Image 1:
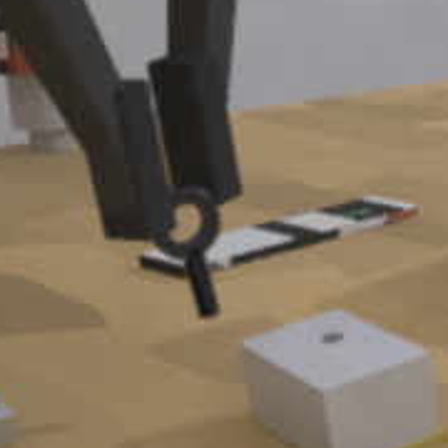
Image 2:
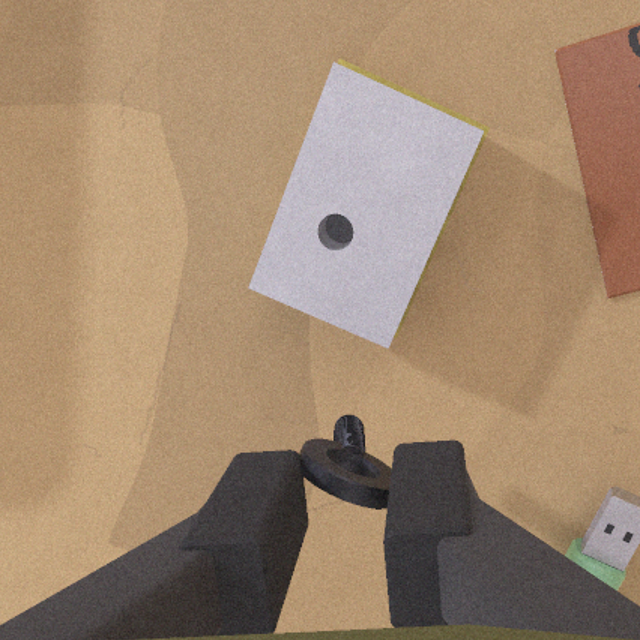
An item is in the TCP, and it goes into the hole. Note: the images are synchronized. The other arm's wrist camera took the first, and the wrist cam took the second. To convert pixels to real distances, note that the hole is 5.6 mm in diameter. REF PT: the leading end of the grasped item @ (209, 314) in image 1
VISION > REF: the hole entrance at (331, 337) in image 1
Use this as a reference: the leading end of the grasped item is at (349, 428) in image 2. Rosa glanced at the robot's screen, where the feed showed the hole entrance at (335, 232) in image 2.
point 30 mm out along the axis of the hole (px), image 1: (309, 196)
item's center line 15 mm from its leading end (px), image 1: (192, 250)
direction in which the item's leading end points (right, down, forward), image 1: [0.15, 0.86, 0.50]
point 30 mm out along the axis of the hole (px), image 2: (311, 254)
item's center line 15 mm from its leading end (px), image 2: (349, 458)
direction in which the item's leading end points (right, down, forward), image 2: [-0.04, -0.32, 0.95]
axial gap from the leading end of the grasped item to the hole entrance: 2.3 mm
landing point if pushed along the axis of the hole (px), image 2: (350, 423)
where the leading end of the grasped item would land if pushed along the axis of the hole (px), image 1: (211, 324)
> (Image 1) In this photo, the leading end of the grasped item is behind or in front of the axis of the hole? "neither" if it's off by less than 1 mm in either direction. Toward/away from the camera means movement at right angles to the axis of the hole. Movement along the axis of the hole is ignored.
behind
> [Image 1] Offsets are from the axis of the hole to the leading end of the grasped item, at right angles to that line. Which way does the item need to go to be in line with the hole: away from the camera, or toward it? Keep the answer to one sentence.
It needs to go toward the camera.
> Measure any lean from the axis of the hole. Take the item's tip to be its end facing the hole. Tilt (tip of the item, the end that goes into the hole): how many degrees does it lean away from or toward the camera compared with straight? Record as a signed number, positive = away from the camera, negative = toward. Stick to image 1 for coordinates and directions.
4°
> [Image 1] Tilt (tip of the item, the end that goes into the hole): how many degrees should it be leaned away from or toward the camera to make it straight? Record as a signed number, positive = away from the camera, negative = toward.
-4°
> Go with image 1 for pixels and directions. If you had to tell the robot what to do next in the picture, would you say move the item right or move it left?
I'd say move it right.
